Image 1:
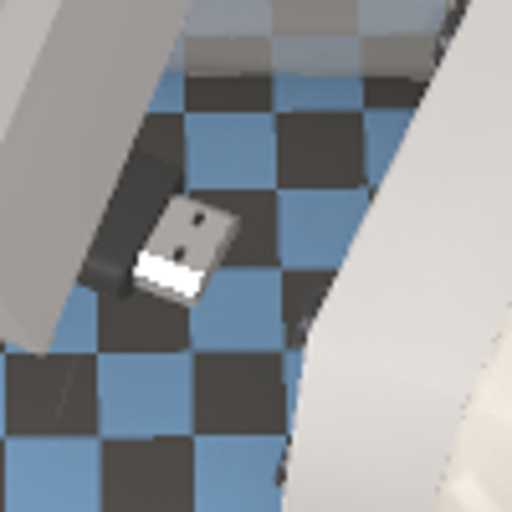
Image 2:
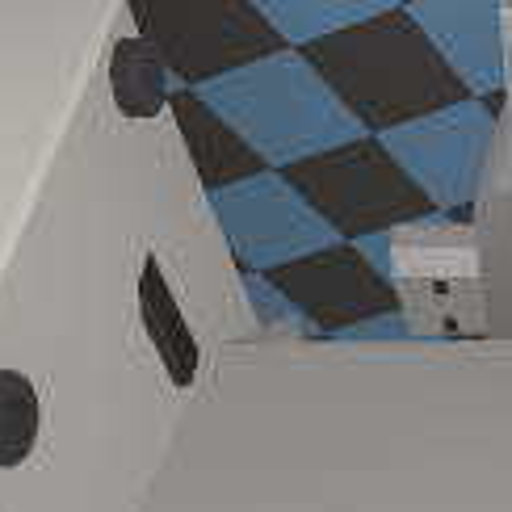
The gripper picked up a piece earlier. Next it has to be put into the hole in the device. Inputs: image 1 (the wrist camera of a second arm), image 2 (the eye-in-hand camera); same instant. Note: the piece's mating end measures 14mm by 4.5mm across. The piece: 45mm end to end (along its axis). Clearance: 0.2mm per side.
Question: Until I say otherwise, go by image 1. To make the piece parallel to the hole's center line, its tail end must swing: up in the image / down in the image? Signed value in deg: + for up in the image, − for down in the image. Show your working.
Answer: Tip at (218, 258)
10 mm back along its center line: (149, 232)
If it were straight, that would be at (149, 231)
The difference has a component of 1.2 px down in the image
At about 7.83 px/mm, that's 1.2 / 7.83 = 0.2 mm
Its tail end leans asin(0.2 / 10) = 1° that way, so its tip points up in the image
=> 1
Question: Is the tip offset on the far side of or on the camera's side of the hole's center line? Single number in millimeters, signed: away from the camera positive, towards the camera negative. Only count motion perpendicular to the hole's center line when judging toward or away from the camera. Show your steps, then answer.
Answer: Image 1: tip at (218, 258), hole at (367, 293)
Image 2: tip at (402, 287), hole at (167, 329)
Let g be the gap along the axis, d the offset away from image 1's camera, and s the offset downward in image 1
s ≈ 3.0 mm
In image 1 it looks 20.1 mm out along the axis: 0.99 g - 0.12 d = 20.1
In image 2 it looks 20.3 mm out along the axis: 0.93 g + 0.34 d - 0.13 s = 20.3
Solving: g = 20.8 mm, d = 4.0 mm
=> 4.0
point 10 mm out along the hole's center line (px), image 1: (296, 264)
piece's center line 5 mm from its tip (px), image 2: (455, 287)
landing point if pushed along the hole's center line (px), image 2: (180, 284)
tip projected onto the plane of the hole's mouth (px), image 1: (362, 316)
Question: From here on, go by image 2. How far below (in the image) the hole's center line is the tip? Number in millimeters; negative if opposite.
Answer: -4.2
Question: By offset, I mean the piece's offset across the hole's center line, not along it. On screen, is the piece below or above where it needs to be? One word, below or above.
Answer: above
